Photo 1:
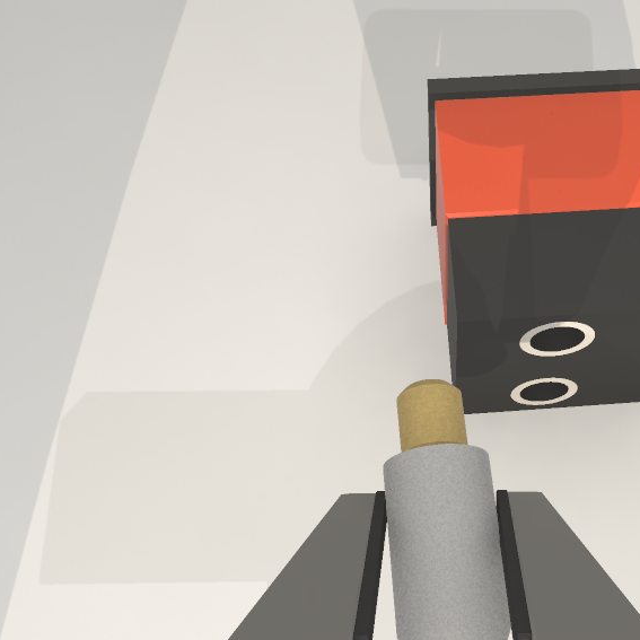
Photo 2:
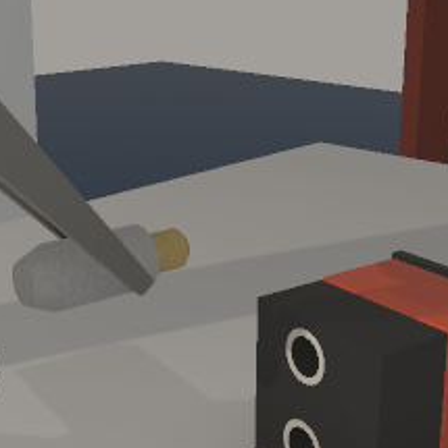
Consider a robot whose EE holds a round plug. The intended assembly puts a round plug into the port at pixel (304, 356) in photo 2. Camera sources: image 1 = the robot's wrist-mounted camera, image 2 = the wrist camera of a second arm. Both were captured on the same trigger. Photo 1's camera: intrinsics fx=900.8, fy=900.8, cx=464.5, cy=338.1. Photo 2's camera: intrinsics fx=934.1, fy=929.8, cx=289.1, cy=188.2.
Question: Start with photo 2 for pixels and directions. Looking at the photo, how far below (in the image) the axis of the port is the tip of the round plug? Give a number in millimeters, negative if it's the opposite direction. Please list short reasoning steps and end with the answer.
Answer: Tip at [181, 247], port at [304, 356]
Gap along the axis ≈ 22.6 mm
Pushed straight in, it lands at [243, 233]
Its miss has a component of 134.9 px toward the top of the picture
Scale that way ≈ 3.39 px/mm
Offset = 134.9 / 3.39 = 39.8 mm
=> -39.8
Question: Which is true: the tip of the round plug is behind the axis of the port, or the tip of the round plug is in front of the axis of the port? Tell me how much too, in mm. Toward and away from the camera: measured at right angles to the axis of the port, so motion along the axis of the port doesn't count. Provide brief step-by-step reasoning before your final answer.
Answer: Photo 2: tip at [181, 247], port at [304, 356]
Photo 1: tip at [428, 388], port at [557, 339]
Let g be the gap along the axis, d the offset away from photo 2's camera, and s the offset downward in photo 2
s ≈ -39.8 mm
In photo 2 it looks 23.8 mm out along the axis: 0.8 g + 0.6 d + 0.06 s = 23.8
In photo 1 it looks -24.0 mm across the axis (right is positive): -0.96 d + 0.28 s = -24.0
Solving: g = 22.7 mm, d = 13.4 mm
=> Behind, 13.4 mm
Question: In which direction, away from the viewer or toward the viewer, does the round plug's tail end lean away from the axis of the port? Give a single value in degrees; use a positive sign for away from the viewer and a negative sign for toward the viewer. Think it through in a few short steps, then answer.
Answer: If it were straight, the round plug would be seen about 58° from end-on
It's seen about 56° from end-on
Its tail end leans 58 - 56 = 2° toward the viewer, so its tip points away from the viewer
=> -2
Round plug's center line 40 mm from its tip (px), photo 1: [453, 618]
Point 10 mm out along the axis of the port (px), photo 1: [563, 380]
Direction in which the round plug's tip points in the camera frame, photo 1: [-0.12, -0.89, 0.45]
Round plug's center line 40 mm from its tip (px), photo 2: [55, 276]
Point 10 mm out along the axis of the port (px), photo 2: [278, 365]
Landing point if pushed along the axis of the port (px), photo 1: [420, 279]
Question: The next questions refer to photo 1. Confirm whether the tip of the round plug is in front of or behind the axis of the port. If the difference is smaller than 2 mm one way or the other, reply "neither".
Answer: In front
